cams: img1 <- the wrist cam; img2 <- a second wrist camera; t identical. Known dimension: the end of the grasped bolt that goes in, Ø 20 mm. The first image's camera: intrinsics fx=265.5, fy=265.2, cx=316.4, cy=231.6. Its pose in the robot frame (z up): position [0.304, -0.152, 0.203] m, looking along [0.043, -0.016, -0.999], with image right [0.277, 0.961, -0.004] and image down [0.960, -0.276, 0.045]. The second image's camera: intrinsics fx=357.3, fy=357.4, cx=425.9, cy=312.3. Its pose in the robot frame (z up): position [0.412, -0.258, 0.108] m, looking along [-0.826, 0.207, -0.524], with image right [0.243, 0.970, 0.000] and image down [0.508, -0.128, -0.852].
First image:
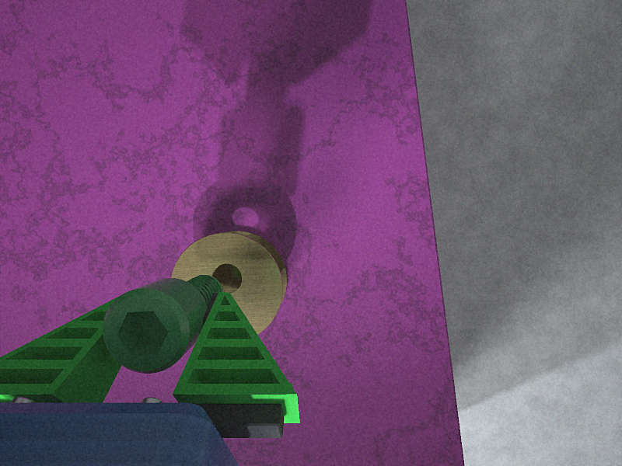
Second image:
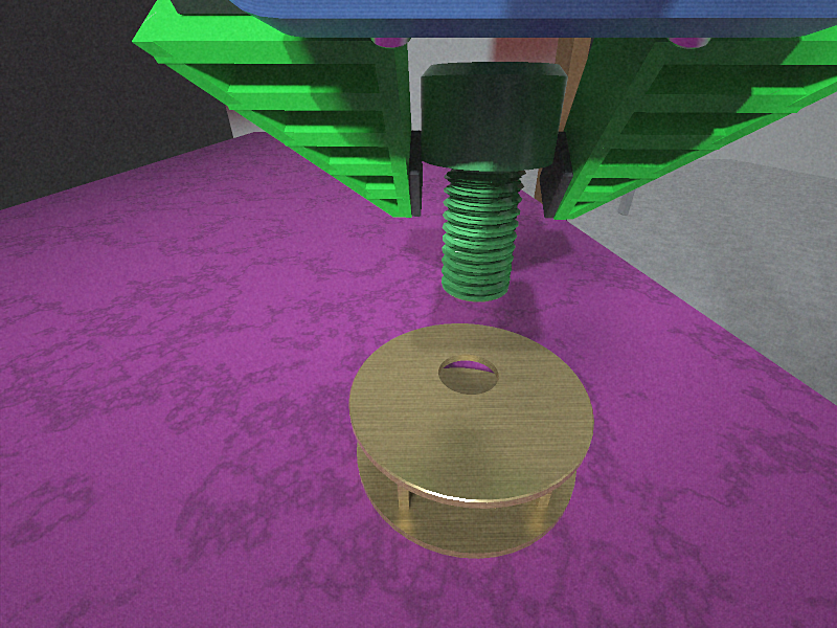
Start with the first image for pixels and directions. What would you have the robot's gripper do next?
It's lined up and straight, so guide it straight in.

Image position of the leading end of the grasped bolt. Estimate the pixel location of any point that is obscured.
(205, 291)

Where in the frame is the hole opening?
(226, 278)

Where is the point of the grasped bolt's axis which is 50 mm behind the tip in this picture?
(147, 330)

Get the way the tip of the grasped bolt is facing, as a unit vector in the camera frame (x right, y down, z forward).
[0.00, -0.05, 1.00]

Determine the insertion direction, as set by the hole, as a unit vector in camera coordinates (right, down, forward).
[0.00, -0.05, 1.00]

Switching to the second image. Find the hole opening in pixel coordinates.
(468, 373)

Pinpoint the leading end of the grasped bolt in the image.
(474, 286)

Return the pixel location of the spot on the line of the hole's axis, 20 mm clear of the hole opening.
(472, 323)

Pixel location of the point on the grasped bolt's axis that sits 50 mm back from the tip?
(492, 81)

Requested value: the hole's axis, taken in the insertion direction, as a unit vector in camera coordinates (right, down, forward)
[0.00, 0.85, 0.52]

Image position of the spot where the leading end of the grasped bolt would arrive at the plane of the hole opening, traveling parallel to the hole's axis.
(467, 372)

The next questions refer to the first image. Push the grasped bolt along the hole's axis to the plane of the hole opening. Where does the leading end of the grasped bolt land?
(226, 278)
